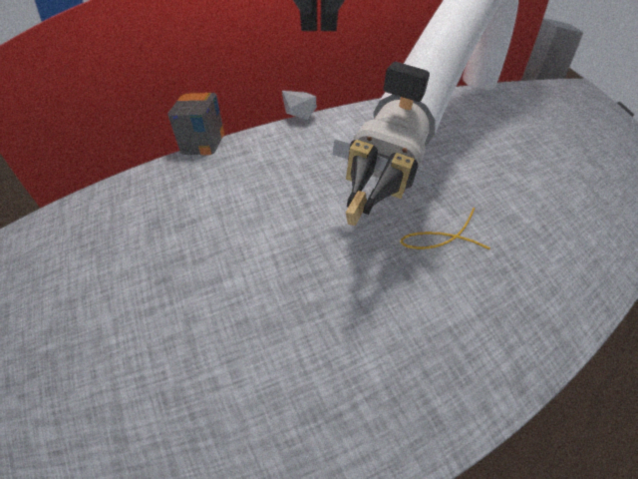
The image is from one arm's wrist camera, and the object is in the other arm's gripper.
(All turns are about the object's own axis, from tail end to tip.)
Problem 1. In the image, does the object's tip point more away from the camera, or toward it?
toward
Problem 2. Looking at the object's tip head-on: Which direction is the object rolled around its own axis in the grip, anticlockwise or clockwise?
anticlockwise
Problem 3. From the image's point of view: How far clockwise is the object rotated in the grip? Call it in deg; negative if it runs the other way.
-16
